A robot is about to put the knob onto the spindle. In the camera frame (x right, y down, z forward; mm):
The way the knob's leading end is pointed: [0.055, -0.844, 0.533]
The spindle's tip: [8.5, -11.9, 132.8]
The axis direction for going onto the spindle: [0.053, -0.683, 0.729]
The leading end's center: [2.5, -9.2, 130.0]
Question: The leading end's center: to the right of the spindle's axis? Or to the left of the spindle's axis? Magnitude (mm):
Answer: left, 5.8 mm
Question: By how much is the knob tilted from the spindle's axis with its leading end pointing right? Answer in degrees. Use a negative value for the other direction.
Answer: 0
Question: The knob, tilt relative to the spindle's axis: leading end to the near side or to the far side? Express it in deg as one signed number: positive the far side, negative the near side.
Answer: -15
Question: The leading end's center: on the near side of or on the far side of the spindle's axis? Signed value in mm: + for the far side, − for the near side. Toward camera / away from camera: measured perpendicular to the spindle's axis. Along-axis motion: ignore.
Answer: 0.1
